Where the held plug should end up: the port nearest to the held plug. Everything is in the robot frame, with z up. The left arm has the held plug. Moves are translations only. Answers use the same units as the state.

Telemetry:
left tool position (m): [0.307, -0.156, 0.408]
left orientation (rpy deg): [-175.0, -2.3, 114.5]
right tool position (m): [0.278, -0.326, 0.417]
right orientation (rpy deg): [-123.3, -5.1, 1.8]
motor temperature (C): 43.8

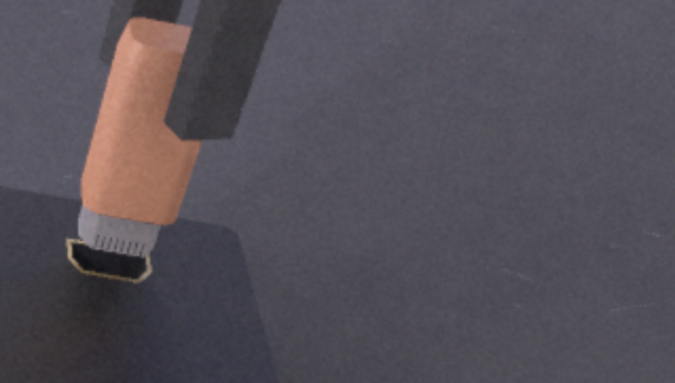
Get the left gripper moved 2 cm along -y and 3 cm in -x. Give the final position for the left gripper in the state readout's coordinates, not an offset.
[0.277, -0.176, 0.408]
